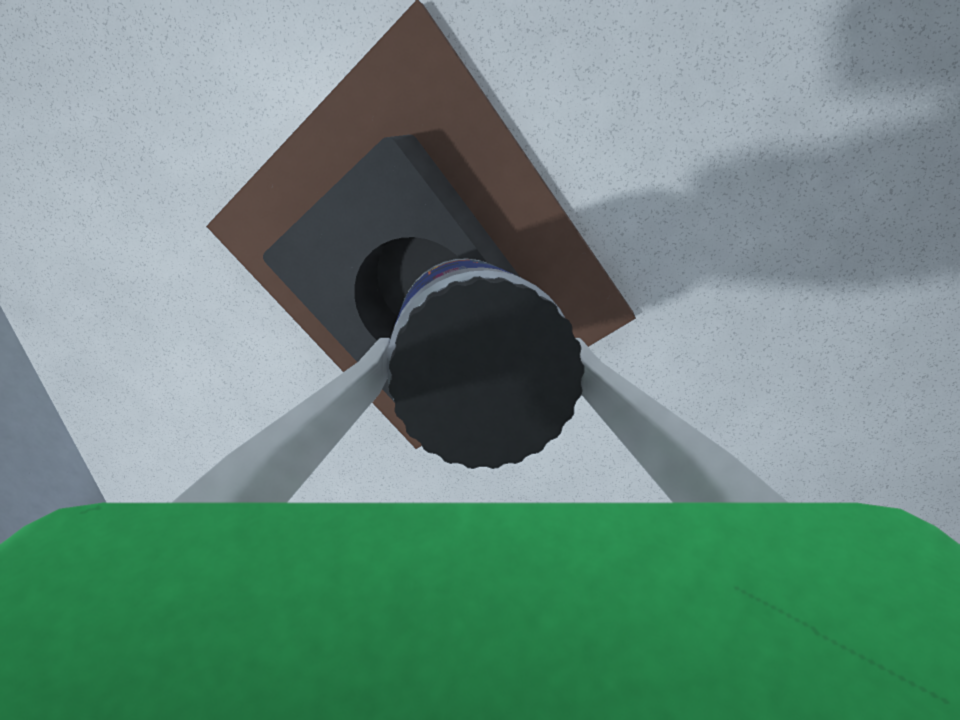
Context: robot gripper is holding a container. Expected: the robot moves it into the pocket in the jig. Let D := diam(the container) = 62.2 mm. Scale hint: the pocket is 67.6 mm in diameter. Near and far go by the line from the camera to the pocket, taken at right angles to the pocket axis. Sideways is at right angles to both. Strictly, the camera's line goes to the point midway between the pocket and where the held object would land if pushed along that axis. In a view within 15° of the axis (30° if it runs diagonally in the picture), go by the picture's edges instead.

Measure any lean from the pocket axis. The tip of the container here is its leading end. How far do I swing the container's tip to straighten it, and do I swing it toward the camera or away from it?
18°, toward the camera
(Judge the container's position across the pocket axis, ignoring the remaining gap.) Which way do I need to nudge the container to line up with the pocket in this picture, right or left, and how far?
Left, 26.4 mm
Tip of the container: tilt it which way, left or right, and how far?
6° to the right
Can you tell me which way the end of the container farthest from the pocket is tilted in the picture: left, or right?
Right
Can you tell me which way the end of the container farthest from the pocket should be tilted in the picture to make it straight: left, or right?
Left
